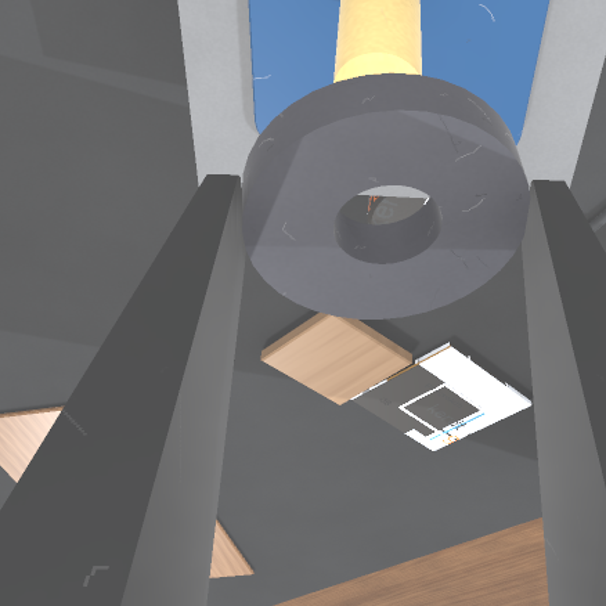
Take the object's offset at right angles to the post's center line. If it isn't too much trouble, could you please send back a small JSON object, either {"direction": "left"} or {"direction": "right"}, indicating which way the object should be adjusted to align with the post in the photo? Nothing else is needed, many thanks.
{"direction": "left"}
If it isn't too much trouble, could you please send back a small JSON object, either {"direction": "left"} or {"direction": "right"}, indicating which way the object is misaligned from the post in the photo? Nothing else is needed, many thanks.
{"direction": "right"}
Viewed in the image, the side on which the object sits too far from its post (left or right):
Right
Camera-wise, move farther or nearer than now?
Farther
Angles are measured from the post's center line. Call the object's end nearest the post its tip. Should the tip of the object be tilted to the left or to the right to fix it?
The tip should be tilted to the right.
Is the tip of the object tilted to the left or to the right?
The tip is tilted to the left.
